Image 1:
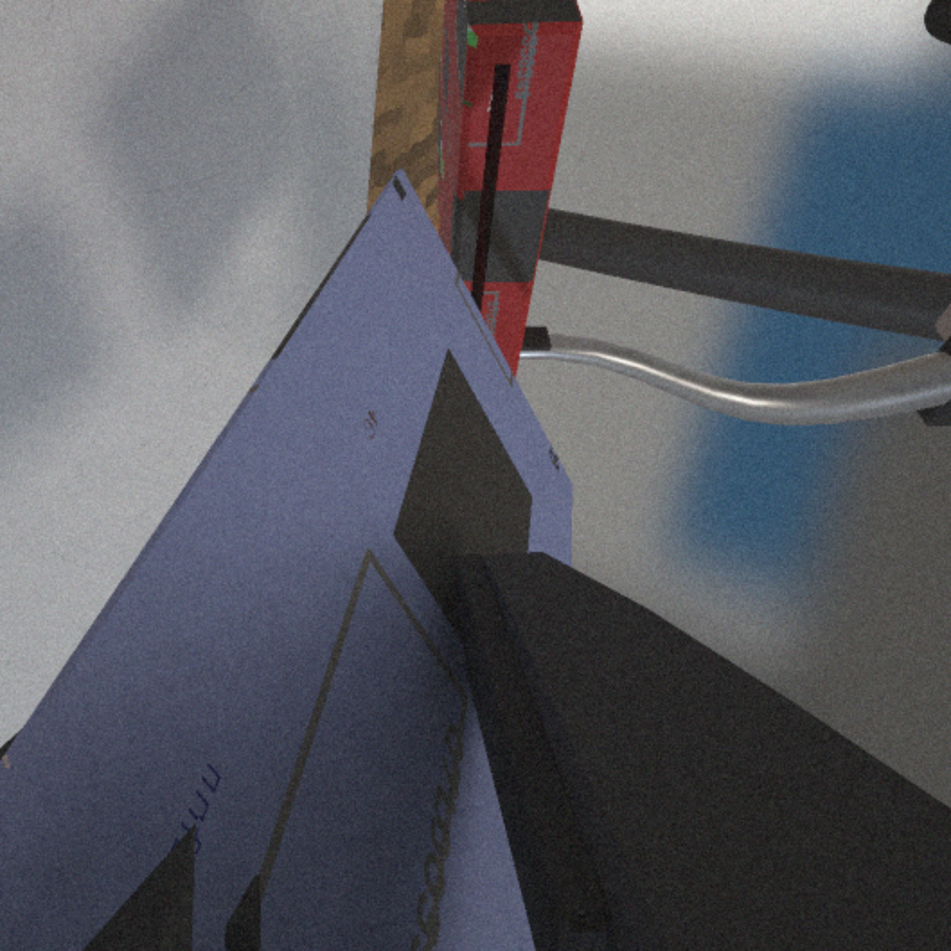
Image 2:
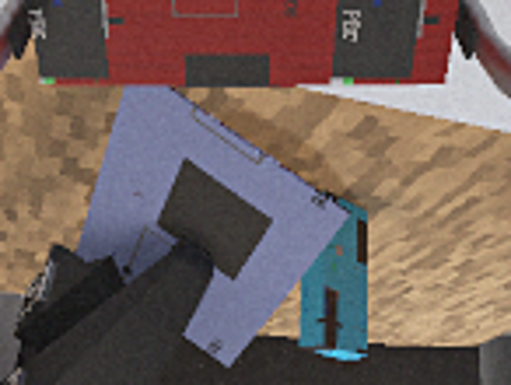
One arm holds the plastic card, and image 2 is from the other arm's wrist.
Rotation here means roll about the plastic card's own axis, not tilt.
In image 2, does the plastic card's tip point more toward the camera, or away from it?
Toward
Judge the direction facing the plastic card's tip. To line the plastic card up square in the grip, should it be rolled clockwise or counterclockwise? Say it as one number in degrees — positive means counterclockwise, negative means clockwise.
26
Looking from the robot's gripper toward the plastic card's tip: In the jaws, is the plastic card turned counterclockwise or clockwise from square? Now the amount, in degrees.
Counterclockwise, 26°
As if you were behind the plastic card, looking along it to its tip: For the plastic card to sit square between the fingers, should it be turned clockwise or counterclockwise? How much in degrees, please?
Clockwise, 26°
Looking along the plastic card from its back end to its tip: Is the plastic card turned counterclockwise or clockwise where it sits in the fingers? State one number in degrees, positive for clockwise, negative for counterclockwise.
-26
